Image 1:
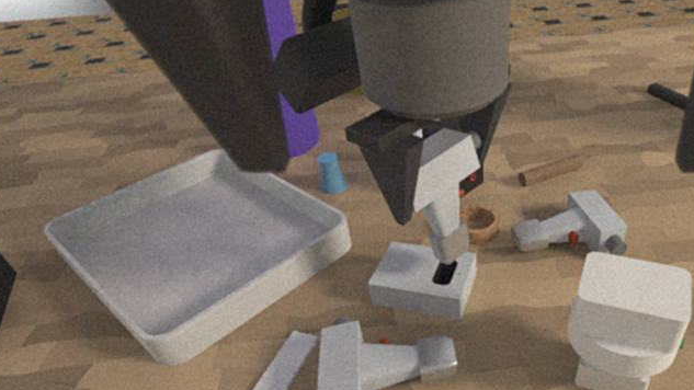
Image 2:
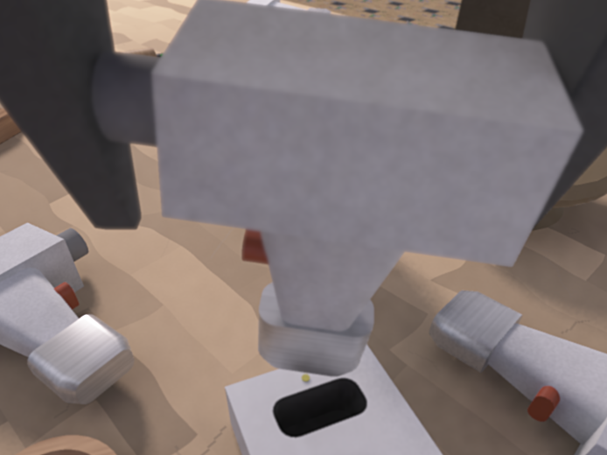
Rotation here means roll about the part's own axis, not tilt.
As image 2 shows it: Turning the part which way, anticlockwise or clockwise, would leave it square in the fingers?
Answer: Anticlockwise
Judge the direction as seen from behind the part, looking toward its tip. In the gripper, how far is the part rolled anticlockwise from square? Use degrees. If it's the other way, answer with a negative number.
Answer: -7
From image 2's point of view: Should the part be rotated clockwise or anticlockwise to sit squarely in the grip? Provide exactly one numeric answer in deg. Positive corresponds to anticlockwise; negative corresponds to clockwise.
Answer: +7
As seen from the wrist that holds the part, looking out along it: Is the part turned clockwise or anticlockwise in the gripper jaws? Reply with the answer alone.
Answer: Clockwise
